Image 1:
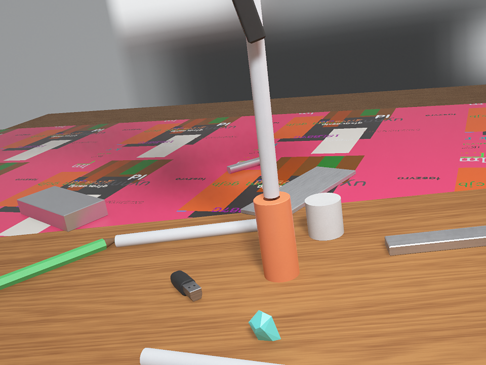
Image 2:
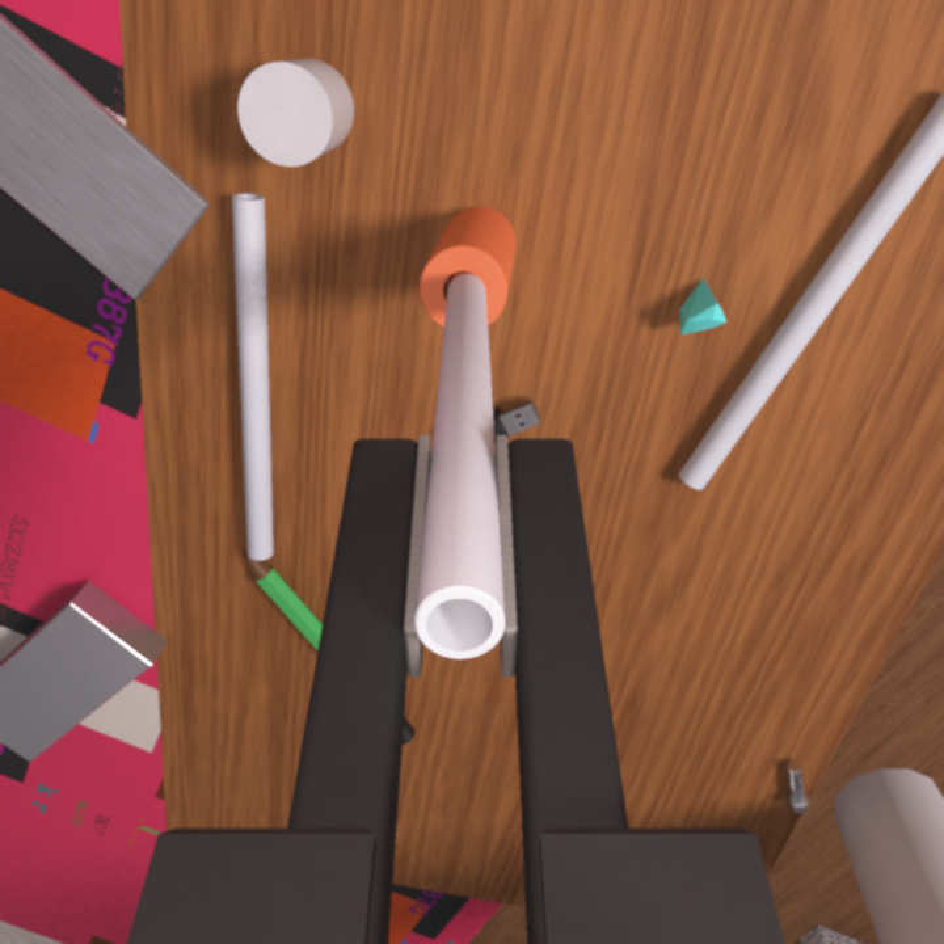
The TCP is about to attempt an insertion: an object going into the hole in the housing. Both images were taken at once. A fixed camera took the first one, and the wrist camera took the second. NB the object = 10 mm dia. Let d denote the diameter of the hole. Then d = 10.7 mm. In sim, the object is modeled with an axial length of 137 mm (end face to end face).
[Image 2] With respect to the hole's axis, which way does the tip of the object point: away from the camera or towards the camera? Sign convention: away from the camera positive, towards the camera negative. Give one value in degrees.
2.9
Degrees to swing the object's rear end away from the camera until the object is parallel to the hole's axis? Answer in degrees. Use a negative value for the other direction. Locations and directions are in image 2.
2.9
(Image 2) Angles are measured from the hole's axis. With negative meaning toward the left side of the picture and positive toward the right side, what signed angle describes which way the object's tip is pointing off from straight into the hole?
-4.4°
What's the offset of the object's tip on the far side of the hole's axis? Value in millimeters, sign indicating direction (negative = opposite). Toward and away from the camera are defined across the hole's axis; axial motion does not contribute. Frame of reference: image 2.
-0.5
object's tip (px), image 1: x=271, y=195
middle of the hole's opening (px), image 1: x=271, y=197
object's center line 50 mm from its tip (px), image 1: x=263, y=118
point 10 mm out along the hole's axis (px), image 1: x=269, y=182
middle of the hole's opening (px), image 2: x=462, y=290
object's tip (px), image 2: x=466, y=292
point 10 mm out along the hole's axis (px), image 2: x=459, y=302
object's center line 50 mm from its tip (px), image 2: x=465, y=357
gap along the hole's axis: 2.3 mm
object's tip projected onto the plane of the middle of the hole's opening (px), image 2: x=467, y=290
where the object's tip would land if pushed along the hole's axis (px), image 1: x=272, y=198
